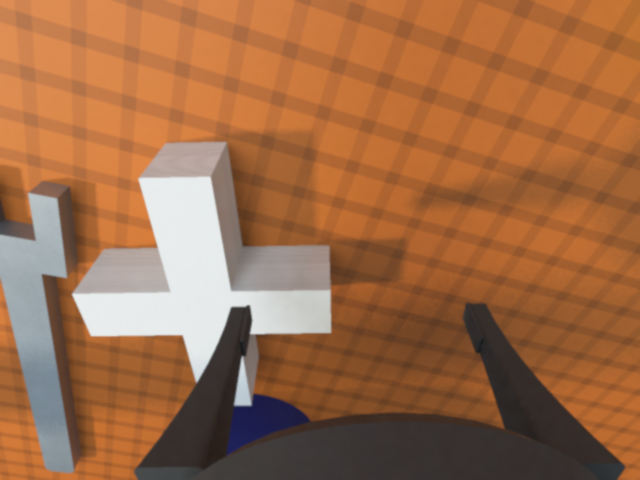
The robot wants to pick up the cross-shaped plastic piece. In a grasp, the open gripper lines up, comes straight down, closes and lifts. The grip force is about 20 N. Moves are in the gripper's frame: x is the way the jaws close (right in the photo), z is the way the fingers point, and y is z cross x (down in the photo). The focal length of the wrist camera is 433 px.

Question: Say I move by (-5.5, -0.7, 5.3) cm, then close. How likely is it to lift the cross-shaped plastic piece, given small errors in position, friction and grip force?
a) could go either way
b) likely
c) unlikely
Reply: b
